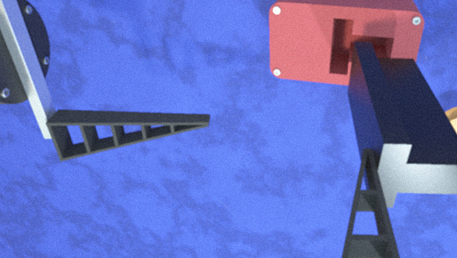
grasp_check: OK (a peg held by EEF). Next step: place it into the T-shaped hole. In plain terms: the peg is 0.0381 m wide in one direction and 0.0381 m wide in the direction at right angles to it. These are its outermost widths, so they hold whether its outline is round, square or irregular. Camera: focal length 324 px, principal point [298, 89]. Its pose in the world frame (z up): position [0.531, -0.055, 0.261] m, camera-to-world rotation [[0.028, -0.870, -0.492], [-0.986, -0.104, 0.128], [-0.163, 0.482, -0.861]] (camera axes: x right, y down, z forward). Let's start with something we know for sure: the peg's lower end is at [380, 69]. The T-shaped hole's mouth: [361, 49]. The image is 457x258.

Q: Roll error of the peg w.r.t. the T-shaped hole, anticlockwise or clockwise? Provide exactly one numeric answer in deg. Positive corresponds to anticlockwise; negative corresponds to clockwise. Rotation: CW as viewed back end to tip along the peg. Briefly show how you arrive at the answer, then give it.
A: Across its tip, its midline runs from [350, 68] to [410, 70]
Matched to the T-shaped hole, that would run from [350, 68] to [410, 70]
So it's rolled about 0°
So: 0
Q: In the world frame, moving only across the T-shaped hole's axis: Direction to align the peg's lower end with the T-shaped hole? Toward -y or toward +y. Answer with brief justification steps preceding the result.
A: Move to the right ≈ -11.6 mm, along [0.20, -0.98, 0.00]
Move away from the viewer ≈ -6.9 mm, along [-0.98, -0.20, 0.00]
y: -11.6 × -0.98 + -6.9 × -0.2 = 12.7 mm
So: +y
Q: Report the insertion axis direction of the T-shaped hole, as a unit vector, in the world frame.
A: [0.00, 0.00, -1.00]
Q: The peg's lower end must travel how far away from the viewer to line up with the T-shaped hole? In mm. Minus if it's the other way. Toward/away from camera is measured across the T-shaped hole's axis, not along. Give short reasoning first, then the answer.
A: Tip at [380, 69], T-shaped hole at [361, 49]
Gap along the axis ≈ 20.0 mm
Pushed straight in, it lands at [378, 57]
Its miss has a component of 9.3 px away from the viewer
Scale that way ≈ 1.34 px/mm
Offset = 9.3 / 1.34 = 6.9 mm
So: -6.9
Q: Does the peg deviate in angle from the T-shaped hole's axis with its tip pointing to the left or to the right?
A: Left
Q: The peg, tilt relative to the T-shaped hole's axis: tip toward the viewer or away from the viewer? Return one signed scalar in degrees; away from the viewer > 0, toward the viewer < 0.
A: -6
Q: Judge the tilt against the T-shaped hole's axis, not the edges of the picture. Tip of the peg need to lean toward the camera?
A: No
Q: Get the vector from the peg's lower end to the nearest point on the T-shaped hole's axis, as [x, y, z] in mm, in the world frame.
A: [4.5, 12.7, 0.0]
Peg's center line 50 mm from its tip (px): [399, 119]
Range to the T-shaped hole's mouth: 22.8 cm
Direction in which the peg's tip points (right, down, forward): [0.01, -0.56, 0.83]
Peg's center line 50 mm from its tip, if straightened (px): [386, 112]
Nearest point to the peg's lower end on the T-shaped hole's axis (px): [361, 61]
